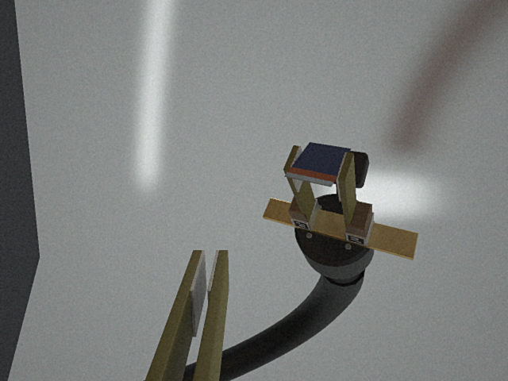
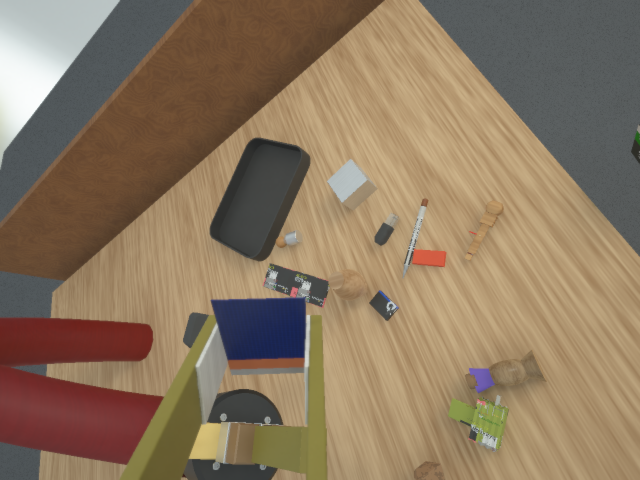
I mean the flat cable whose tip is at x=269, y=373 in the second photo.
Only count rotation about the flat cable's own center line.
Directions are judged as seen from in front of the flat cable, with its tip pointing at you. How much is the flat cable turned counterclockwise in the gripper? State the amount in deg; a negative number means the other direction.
-2
